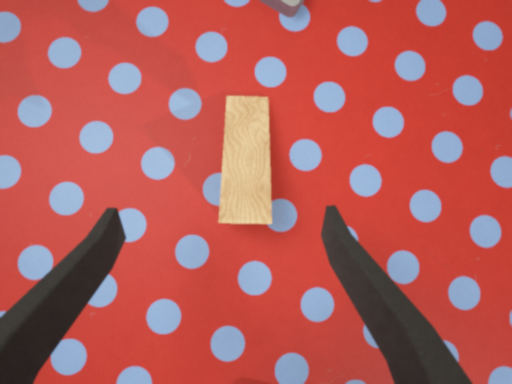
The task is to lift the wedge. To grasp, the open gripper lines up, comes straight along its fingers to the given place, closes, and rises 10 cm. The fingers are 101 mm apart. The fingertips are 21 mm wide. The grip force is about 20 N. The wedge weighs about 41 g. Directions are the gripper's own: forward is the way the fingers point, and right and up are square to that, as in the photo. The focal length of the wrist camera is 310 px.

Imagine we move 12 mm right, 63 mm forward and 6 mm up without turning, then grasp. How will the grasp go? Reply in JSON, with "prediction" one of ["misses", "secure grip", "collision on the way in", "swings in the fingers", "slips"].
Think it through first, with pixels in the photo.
Open fingertips: (169, 153) and (322, 153)
Their height above the table: 22 mm
Way in: clear.
The fingers overlap it by 29 mm from their tips.
Width at the pads: 30 mm
Once gripped, the pads press on it head-on.
Weight: about 41 g
Center of mass: (246, 174)
The pads can hold that.
Answer: {"prediction": "secure grip"}

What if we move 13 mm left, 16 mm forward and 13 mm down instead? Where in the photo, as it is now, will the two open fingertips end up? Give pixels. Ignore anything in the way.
(112, 222) and (290, 220)

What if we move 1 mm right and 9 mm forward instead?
(129, 212) and (321, 210)

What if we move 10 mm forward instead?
(127, 211) and (318, 209)

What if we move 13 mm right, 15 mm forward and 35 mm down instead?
(165, 250) and (330, 248)

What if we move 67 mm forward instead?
(153, 157) and (302, 157)

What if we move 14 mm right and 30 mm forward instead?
(163, 189) and (336, 187)

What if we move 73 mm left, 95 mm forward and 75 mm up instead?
(20, 26) and (189, 28)
